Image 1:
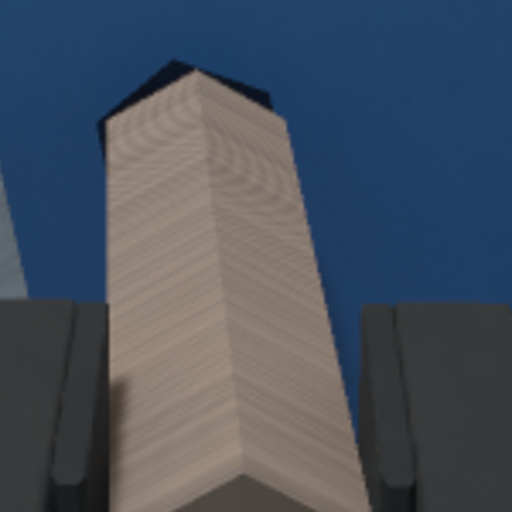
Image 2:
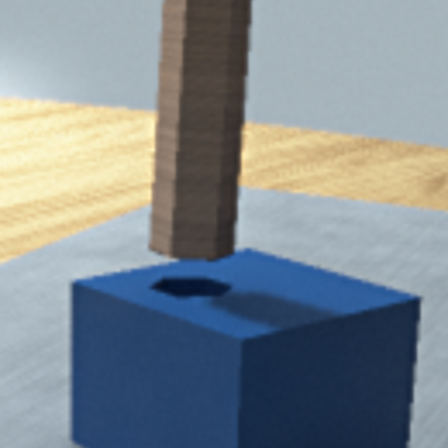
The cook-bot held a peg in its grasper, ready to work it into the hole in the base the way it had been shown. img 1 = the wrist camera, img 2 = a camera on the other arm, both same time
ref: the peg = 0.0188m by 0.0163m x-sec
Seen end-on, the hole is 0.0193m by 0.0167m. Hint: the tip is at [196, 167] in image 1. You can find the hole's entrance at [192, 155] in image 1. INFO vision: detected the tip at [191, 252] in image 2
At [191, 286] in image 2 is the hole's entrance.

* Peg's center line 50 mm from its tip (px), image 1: [216, 361]
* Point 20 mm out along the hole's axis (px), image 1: [188, 222]
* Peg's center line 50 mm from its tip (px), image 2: [206, 23]
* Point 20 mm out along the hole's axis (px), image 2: [193, 197]
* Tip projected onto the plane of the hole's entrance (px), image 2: [190, 285]
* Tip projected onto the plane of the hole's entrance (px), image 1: [197, 144]

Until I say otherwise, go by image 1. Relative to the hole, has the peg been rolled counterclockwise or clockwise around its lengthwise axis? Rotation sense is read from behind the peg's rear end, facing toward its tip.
Clockwise

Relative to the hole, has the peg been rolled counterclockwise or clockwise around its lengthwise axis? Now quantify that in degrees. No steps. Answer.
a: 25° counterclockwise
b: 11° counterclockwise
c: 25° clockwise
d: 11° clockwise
d

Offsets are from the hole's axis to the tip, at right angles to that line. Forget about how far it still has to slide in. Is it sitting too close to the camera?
Yes

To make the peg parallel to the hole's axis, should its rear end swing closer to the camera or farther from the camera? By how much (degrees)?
Farther, 1°

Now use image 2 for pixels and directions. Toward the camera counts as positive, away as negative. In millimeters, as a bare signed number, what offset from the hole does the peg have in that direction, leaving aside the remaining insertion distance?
-1.2

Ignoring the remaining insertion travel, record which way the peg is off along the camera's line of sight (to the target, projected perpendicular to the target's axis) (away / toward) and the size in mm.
Away, 1.2 mm
